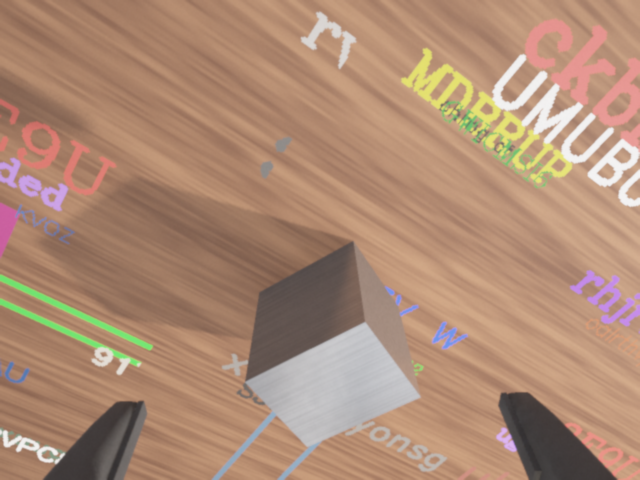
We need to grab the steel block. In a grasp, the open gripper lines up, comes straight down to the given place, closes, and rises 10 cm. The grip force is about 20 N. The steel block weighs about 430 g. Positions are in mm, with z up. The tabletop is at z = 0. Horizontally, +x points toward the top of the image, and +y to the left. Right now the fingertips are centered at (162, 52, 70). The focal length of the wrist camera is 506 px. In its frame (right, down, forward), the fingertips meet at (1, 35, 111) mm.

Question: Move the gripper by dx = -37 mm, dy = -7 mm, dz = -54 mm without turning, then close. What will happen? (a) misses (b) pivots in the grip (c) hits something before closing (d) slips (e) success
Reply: d

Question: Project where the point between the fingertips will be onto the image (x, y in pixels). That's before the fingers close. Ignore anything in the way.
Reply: (340, 359)

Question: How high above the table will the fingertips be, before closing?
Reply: 16 mm

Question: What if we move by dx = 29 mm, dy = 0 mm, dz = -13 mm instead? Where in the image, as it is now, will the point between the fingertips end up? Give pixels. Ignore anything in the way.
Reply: (322, 258)

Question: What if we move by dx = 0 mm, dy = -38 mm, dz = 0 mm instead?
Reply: (497, 400)

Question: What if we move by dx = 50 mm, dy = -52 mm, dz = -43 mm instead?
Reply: (530, 118)

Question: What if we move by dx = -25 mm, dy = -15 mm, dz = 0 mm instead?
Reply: (384, 476)

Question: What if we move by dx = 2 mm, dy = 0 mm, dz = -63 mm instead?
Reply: (319, 249)

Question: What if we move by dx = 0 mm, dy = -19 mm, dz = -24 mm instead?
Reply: (394, 331)
